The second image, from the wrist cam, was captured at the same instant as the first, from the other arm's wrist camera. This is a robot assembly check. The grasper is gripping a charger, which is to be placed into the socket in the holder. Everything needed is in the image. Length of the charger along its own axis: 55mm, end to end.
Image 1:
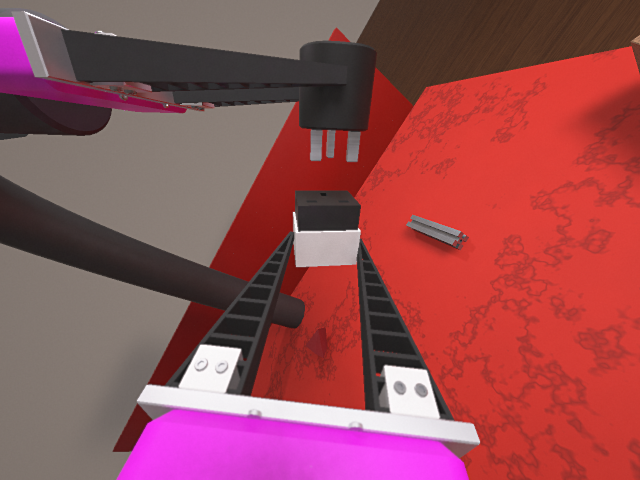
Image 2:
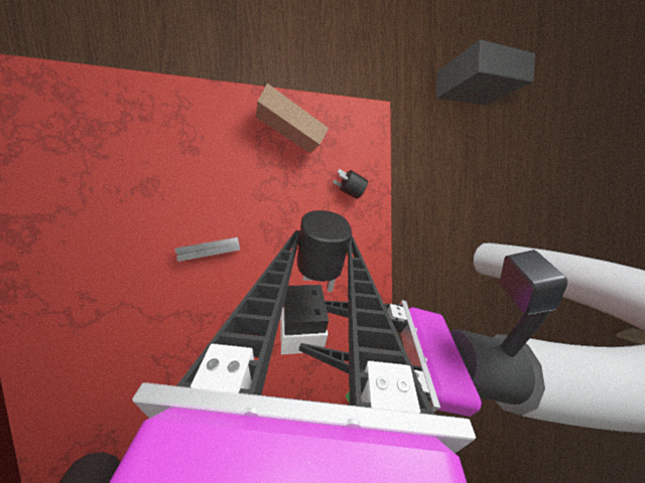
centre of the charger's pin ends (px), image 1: (331, 158)
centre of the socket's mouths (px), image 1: (325, 197)
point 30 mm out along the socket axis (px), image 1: (328, 153)
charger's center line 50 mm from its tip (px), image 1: (337, 63)
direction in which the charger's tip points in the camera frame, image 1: [-0.04, 0.89, 0.45]
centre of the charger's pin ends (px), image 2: (316, 279)
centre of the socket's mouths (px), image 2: (305, 302)
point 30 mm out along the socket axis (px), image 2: (309, 278)
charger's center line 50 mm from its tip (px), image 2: (325, 229)
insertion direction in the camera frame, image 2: [-0.15, 0.81, 0.57]
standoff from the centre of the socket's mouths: 27.3 mm
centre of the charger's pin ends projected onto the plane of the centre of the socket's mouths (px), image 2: (312, 300)
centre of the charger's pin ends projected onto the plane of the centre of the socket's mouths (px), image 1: (328, 200)
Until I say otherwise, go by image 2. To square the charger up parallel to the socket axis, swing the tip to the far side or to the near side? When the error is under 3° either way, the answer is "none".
none
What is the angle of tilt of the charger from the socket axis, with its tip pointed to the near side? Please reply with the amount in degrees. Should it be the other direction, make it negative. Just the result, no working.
0
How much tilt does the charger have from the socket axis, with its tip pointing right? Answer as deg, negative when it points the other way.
0
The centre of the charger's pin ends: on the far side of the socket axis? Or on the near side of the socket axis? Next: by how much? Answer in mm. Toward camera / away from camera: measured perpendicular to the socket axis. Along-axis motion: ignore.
far side, 2.8 mm
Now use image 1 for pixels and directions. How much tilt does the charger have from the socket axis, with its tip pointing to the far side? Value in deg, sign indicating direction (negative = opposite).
0
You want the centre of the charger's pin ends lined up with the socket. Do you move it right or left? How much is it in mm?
left, 2.4 mm
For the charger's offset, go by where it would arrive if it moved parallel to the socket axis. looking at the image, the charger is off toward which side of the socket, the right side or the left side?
the right side
